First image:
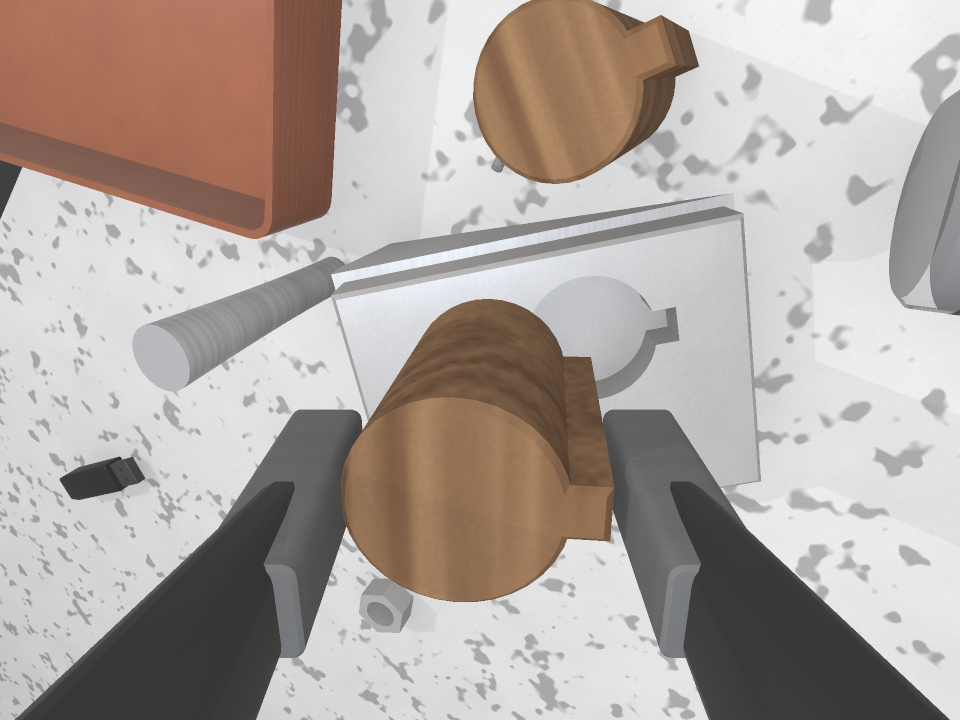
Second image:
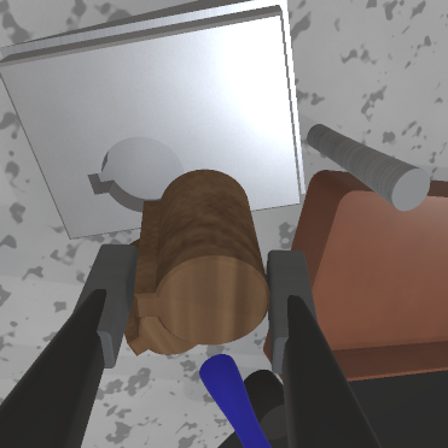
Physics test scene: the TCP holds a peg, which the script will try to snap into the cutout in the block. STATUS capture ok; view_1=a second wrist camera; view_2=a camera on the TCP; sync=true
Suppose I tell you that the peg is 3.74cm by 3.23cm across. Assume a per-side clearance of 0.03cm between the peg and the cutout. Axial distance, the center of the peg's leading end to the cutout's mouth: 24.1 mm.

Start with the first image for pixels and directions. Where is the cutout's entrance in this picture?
(591, 340)
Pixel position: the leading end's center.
(489, 370)
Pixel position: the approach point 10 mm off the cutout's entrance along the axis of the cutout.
(596, 353)
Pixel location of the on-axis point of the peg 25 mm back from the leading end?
(477, 419)
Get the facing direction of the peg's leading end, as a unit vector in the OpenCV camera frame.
[0.10, -0.33, 0.94]
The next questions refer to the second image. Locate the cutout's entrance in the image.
(143, 176)
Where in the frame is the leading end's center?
(204, 209)
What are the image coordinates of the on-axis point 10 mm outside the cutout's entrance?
(139, 187)
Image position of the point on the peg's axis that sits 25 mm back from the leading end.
(207, 247)
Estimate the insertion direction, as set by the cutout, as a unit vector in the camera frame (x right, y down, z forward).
[-0.02, -0.58, 0.81]
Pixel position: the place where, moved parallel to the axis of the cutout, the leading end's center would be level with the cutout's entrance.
(206, 180)
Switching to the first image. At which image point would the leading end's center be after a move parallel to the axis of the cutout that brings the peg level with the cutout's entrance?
(490, 336)
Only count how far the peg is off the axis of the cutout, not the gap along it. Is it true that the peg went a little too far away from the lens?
No
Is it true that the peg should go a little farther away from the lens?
Yes
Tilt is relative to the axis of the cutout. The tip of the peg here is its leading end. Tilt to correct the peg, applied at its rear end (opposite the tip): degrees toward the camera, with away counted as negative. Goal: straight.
-2°
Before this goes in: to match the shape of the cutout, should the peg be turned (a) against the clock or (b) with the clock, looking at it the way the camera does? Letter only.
a
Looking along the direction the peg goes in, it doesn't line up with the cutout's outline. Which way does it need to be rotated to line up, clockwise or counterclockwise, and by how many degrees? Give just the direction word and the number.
counterclockwise 12
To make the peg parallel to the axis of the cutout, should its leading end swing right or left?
left
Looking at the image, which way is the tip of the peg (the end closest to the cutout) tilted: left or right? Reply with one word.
right
